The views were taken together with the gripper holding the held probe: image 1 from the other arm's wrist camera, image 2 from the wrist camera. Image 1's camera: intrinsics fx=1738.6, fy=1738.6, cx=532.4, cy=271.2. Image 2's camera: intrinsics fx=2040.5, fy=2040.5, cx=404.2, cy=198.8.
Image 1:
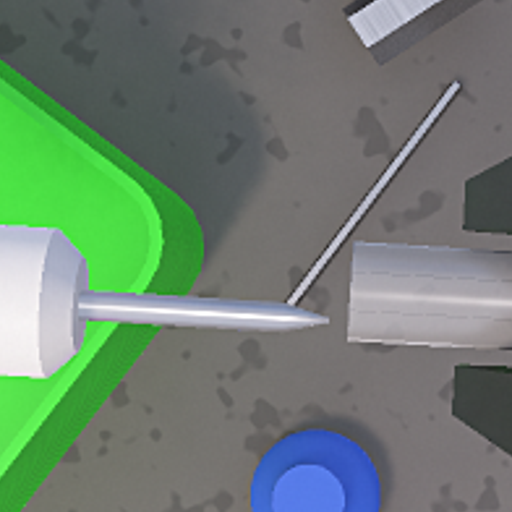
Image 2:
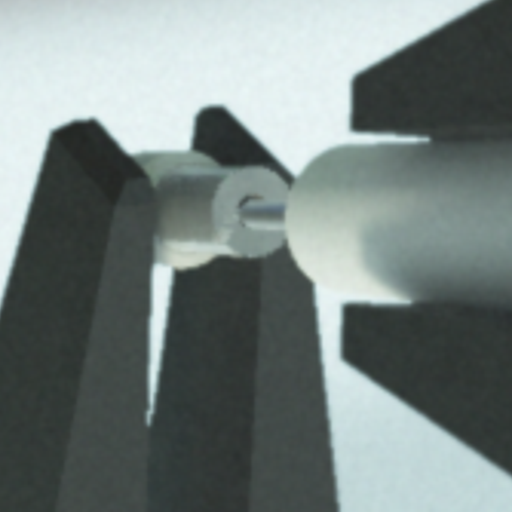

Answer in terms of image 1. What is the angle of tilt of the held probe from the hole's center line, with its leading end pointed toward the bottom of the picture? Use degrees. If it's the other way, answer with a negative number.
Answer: 0
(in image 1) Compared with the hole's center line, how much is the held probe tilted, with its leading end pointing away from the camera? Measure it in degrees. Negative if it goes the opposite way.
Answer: 0
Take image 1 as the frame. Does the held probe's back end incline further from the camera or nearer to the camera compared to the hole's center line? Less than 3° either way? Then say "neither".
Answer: neither
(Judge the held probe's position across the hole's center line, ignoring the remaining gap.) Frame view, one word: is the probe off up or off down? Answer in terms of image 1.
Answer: down
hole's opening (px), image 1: (350, 291)
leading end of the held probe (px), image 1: (329, 320)
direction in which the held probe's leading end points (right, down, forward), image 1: [0.99, 0.06, 0.09]
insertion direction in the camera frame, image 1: [0.99, 0.06, 0.09]
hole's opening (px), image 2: (254, 211)
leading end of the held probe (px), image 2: (236, 213)
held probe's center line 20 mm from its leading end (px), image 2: (352, 218)
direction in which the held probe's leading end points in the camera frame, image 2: [-0.49, -0.01, 0.87]
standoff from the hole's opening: 1 mm
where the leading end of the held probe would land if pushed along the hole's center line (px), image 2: (228, 213)
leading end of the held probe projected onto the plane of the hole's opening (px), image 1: (348, 321)
